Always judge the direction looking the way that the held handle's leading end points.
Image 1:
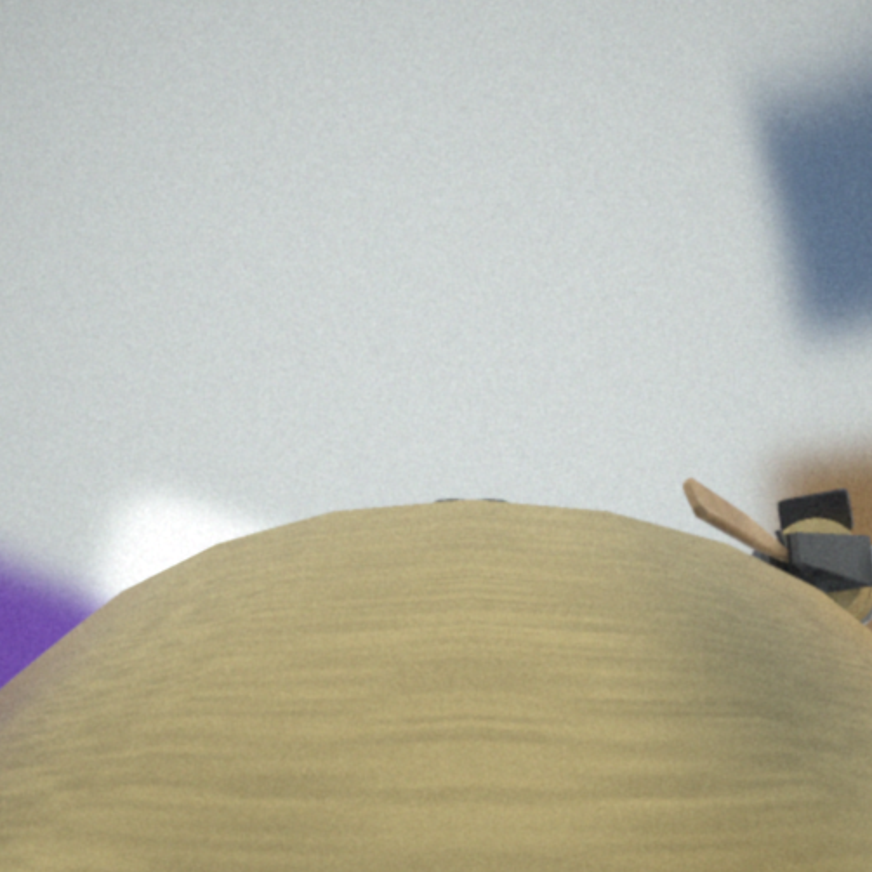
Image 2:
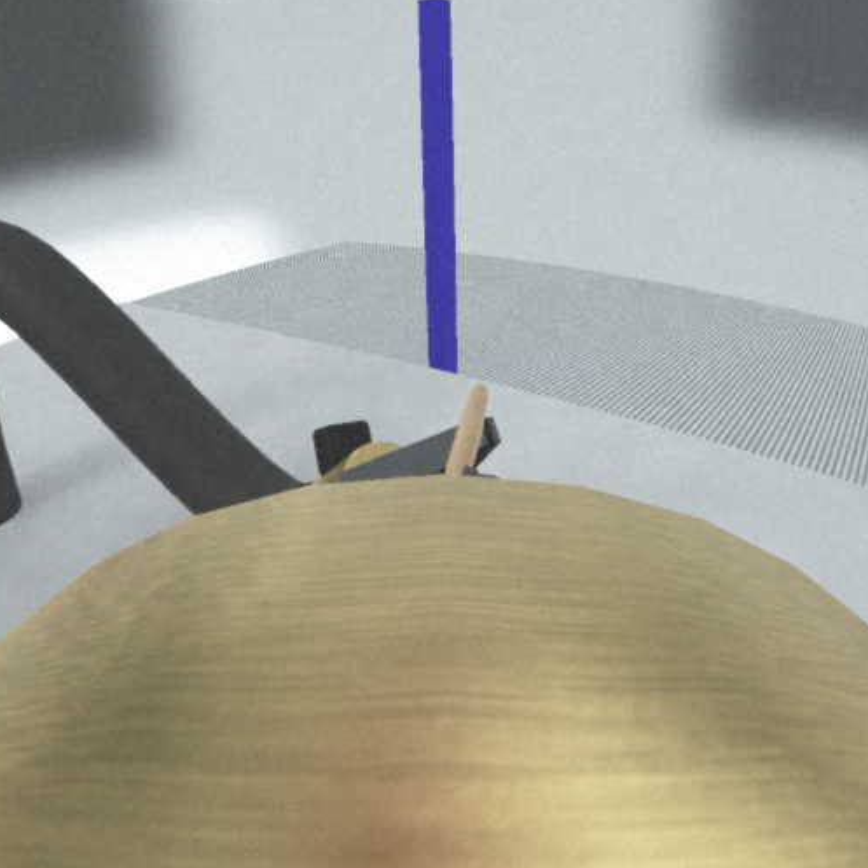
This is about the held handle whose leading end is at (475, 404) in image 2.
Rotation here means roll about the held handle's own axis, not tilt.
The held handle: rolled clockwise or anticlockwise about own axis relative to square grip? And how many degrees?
Clockwise, 20 degrees
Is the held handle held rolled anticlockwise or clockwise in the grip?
Clockwise
